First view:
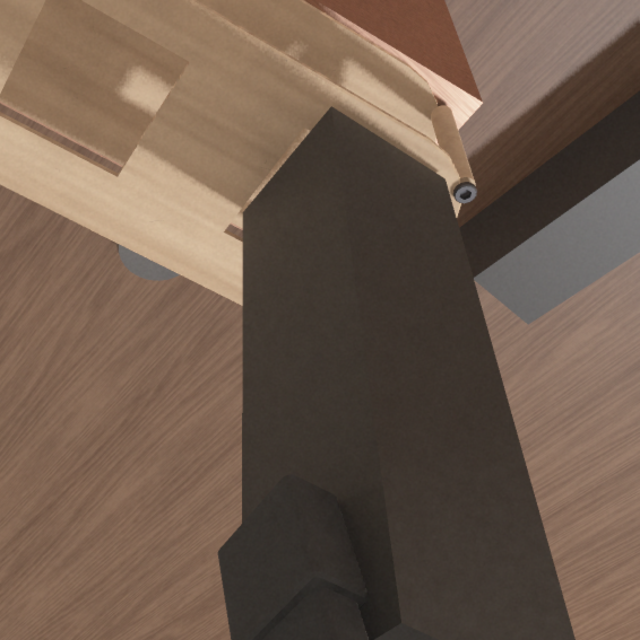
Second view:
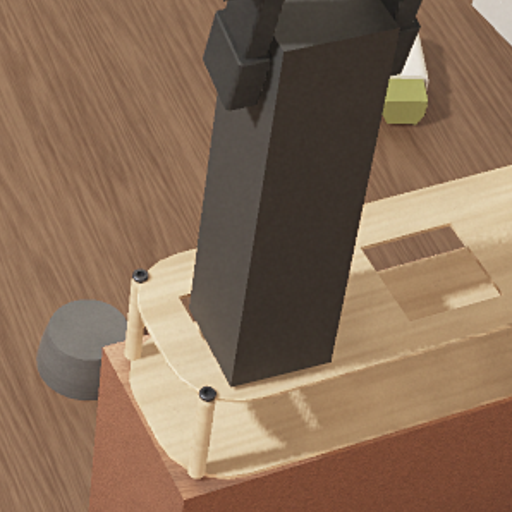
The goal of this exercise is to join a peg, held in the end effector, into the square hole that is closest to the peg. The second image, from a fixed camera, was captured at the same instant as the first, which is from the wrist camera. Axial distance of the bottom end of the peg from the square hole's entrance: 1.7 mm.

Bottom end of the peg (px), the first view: (341, 196)
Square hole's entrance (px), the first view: (319, 213)
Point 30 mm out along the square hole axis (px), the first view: (327, 296)
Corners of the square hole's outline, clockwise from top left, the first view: (304, 127), (421, 193), (332, 289), (223, 232)
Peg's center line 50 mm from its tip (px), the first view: (361, 344)
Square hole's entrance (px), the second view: (249, 321)
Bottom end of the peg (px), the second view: (259, 335)
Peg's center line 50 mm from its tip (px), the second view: (280, 210)
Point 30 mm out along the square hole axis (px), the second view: (261, 248)
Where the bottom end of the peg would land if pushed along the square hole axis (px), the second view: (258, 339)
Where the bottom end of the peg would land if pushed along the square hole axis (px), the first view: (340, 191)
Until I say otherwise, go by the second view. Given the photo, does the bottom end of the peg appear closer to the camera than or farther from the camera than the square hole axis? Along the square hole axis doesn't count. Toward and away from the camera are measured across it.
Closer
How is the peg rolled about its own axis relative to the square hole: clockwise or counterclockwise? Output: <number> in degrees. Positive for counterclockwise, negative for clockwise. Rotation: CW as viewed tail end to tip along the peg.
-2.1
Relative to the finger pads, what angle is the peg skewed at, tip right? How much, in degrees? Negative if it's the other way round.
-0.2
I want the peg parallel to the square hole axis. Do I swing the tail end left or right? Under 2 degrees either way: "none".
none
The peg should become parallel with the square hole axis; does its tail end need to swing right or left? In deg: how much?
Left, 0.3 degrees
